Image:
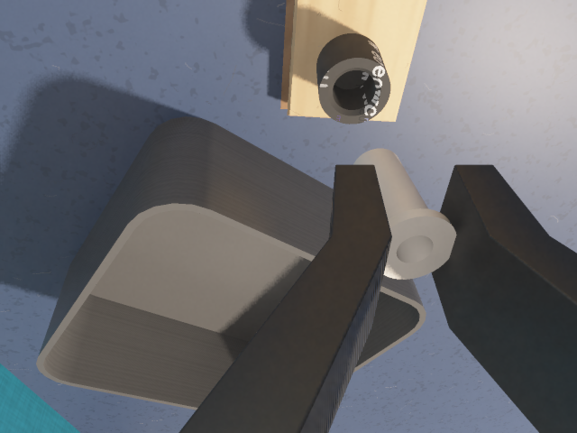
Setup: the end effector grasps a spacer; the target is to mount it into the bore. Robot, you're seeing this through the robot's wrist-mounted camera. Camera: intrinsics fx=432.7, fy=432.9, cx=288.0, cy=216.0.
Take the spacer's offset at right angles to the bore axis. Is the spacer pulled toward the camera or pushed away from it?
pulled

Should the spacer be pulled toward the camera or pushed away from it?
pushed

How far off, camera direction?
1.2 mm too close to the camera.

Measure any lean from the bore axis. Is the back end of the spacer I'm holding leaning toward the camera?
Yes.

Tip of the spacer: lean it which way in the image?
Right

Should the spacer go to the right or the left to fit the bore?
It should go to the left.

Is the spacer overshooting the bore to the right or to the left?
right

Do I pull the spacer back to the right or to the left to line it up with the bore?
left
